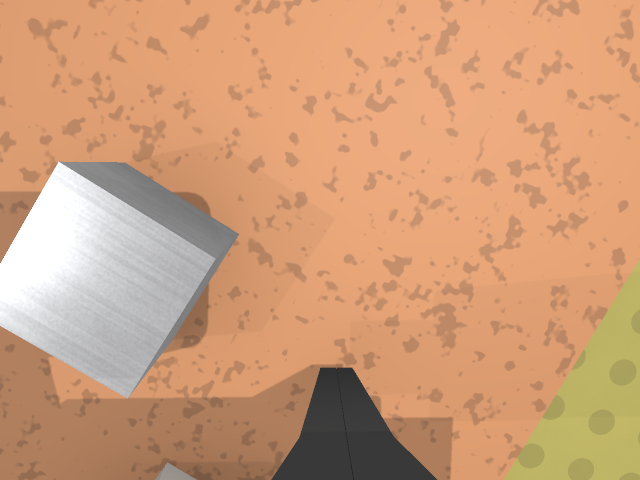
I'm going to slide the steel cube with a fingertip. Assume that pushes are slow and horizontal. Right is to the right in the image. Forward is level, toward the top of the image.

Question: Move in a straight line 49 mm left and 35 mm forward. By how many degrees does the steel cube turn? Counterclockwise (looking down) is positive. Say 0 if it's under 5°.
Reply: 0
